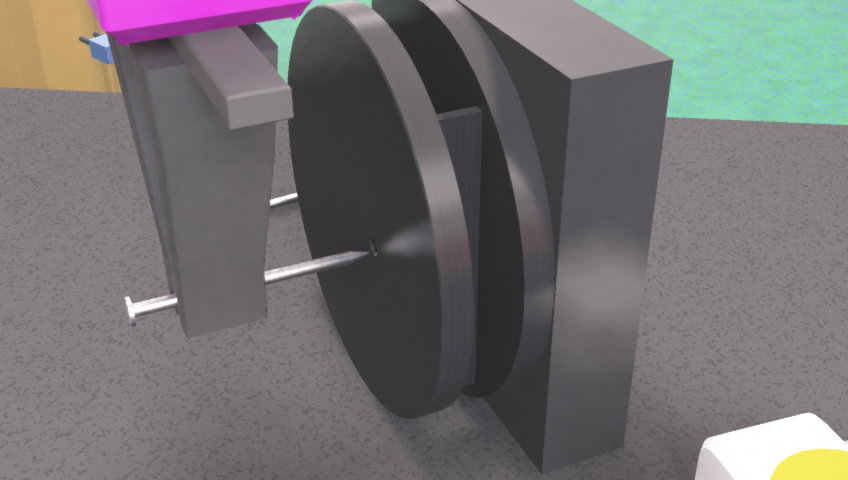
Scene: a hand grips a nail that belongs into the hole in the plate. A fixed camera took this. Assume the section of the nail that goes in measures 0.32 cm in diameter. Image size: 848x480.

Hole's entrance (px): [373, 246]
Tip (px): [368, 252]
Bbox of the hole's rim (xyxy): [370, 239, 375, 253]
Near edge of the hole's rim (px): [375, 245]
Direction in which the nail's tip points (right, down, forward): [0.91, -0.22, 0.34]
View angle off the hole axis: 72.5°
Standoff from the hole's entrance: 2.1 mm
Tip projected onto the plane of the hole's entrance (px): [376, 251]
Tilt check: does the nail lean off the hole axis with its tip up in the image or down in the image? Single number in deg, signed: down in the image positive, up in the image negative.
0.0
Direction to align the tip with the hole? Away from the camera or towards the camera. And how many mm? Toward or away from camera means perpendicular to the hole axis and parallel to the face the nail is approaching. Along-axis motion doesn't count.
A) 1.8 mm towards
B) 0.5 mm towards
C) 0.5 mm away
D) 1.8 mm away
D
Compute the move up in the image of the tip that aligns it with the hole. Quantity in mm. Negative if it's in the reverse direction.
1.4
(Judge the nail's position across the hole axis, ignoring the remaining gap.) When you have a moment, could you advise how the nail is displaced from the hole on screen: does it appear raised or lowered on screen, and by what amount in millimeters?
Lowered, 1.4 mm
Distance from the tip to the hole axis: 2.2 mm
